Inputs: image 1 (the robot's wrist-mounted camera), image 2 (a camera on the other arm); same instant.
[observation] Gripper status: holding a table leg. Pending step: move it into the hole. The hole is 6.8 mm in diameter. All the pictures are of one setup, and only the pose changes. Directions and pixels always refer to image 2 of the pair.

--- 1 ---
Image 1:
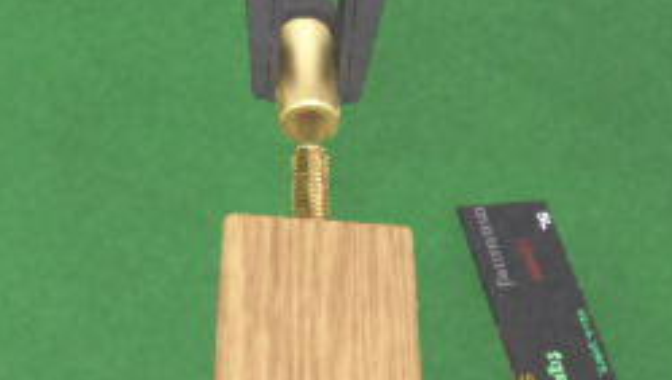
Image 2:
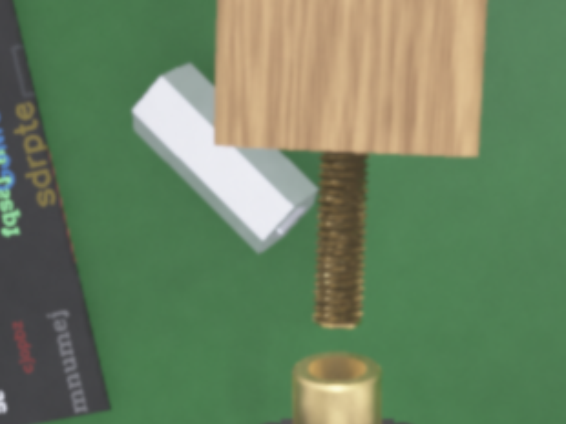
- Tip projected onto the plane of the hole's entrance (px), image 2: (337, 362)
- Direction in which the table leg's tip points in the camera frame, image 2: [-0.04, 0.97, 0.24]
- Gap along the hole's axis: 0.51 cm

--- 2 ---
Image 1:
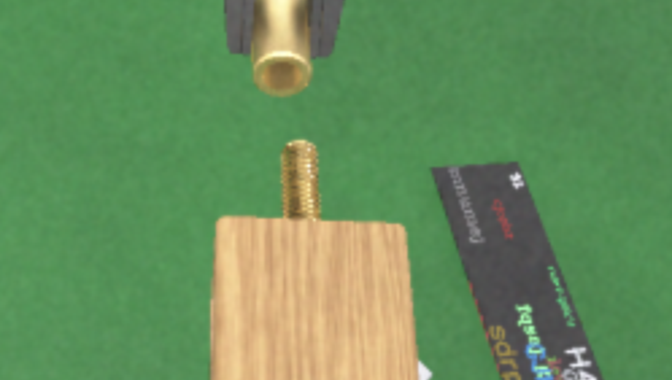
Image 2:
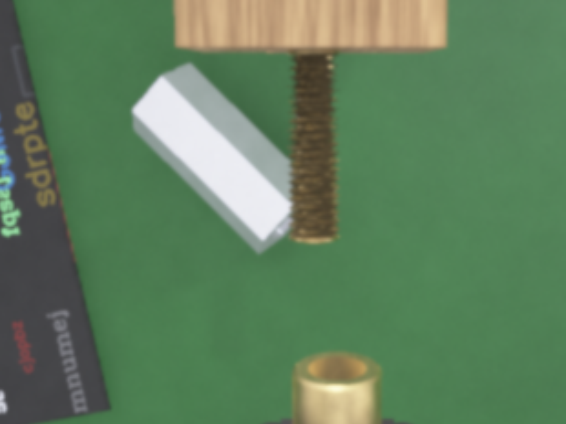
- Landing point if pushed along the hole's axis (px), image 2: (315, 359)
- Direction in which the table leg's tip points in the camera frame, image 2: [0.00, 0.97, 0.22]
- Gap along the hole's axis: 1.50 cm

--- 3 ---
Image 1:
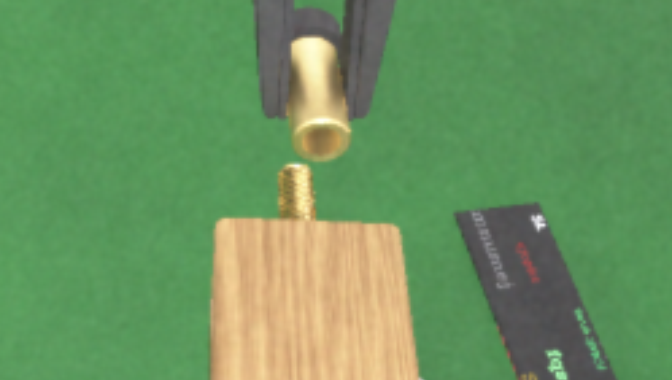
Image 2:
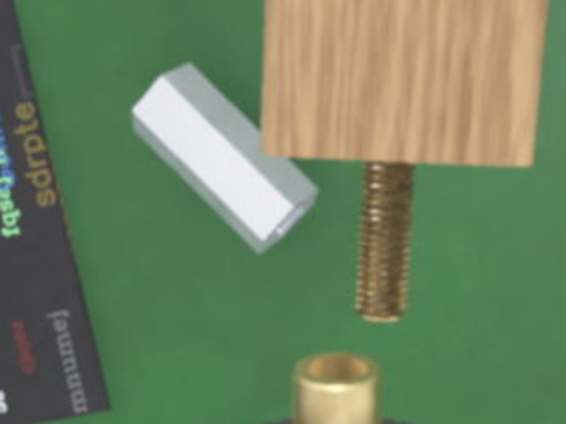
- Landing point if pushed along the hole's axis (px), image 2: (379, 363)
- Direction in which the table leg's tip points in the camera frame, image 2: [-0.04, 0.93, 0.36]
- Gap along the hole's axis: 0.64 cm

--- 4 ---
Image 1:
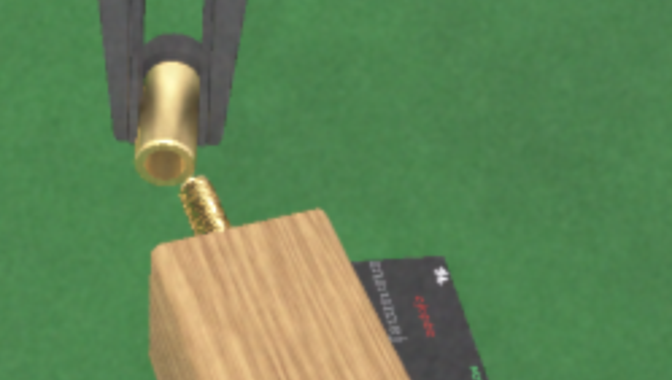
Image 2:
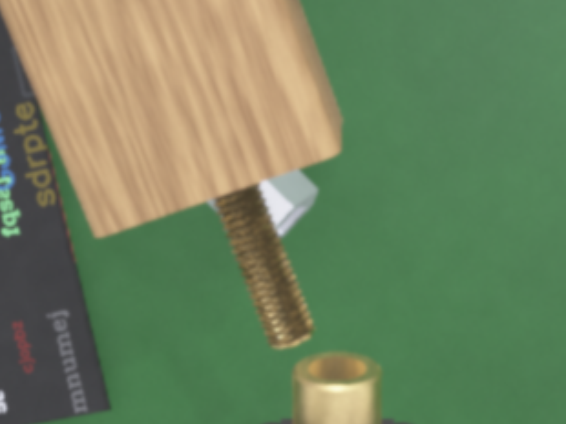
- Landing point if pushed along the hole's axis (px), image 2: (293, 360)
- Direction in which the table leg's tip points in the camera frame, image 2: [0.33, 0.89, 0.30]
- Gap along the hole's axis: 0.28 cm

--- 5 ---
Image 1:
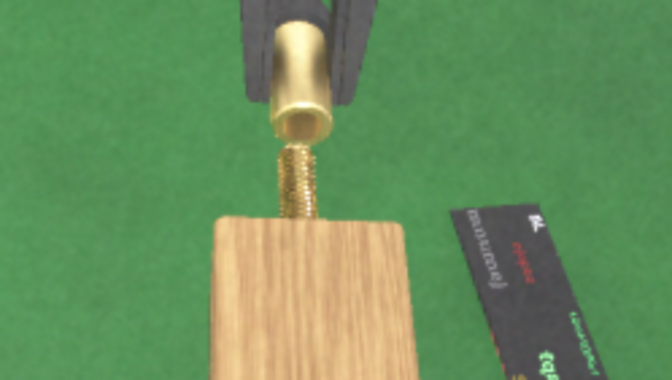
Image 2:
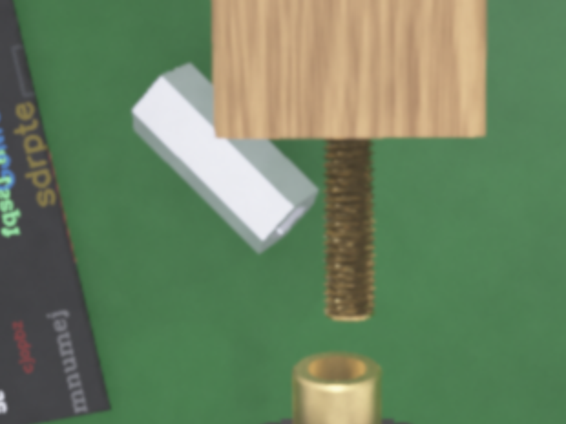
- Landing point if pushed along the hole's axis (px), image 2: (349, 369)
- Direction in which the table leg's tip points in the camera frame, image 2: [0.01, 0.97, 0.23]
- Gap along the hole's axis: 0.68 cm
